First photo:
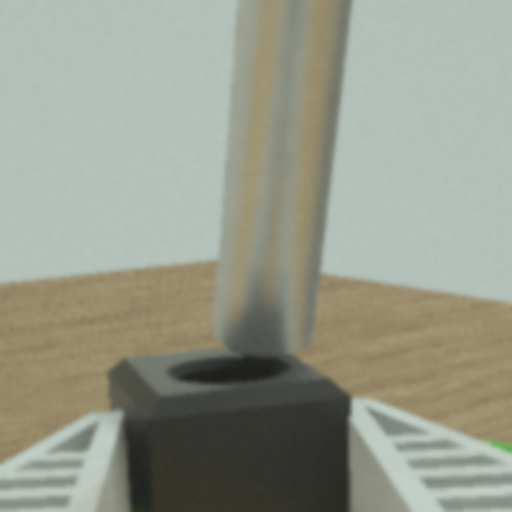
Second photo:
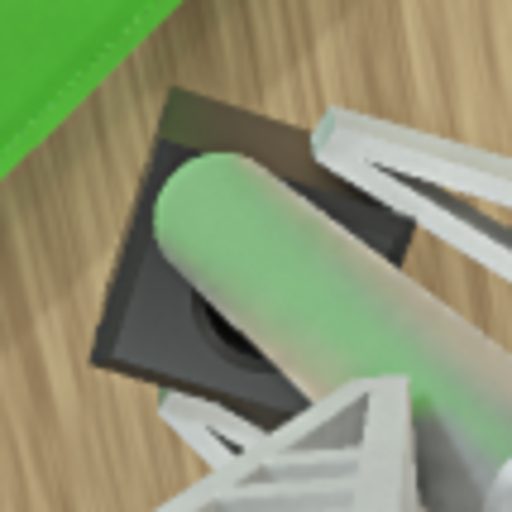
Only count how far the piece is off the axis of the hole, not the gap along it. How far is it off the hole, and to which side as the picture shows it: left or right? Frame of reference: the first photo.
5 mm to the right

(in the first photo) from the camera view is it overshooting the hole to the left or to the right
to the right

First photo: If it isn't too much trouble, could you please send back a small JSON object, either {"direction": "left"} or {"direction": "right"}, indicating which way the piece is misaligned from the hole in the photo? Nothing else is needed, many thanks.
{"direction": "right"}

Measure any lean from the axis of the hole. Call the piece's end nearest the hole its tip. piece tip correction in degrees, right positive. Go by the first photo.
7

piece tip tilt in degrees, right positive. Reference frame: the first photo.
-7

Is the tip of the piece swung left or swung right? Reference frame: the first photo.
It's swung left.

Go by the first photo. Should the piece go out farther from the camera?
No

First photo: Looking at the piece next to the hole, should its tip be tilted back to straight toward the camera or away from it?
Its tip should be tilted back toward the camera.

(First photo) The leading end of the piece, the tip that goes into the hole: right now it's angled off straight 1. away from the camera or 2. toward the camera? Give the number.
1

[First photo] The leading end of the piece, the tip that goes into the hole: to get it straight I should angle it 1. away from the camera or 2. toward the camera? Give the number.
2
